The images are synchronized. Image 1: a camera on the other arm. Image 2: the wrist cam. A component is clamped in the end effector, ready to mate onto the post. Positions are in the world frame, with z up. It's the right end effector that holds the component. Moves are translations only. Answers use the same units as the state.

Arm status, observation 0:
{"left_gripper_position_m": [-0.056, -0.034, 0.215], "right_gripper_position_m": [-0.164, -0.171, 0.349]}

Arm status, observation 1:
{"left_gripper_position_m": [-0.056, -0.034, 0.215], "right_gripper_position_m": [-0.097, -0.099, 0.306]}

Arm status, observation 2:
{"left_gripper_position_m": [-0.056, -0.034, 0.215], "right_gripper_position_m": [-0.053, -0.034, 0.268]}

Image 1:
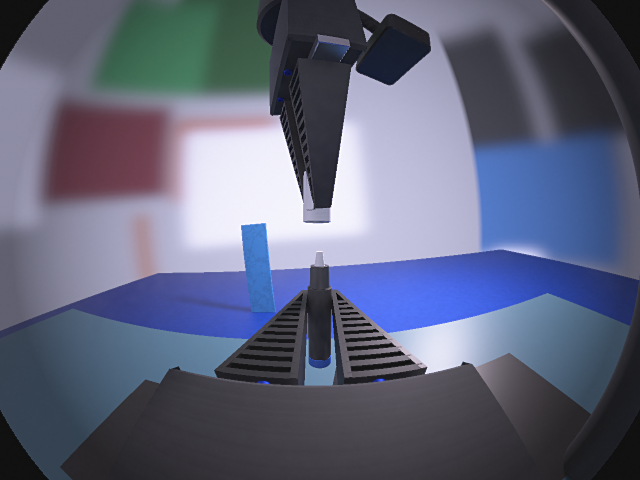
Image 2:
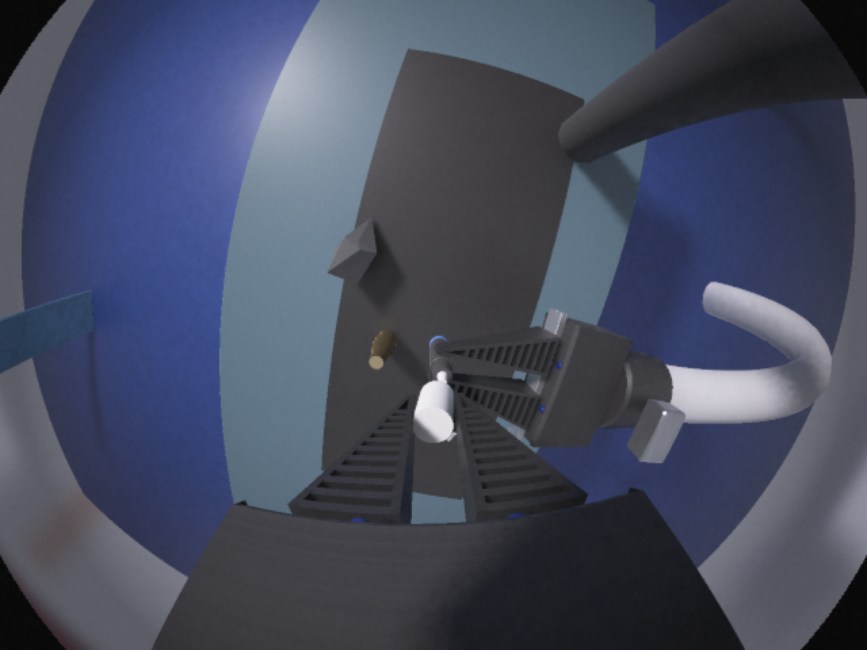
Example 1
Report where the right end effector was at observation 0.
[-0.164, -0.171, 0.349]
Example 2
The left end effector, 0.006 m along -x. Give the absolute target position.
[-0.062, -0.034, 0.215]
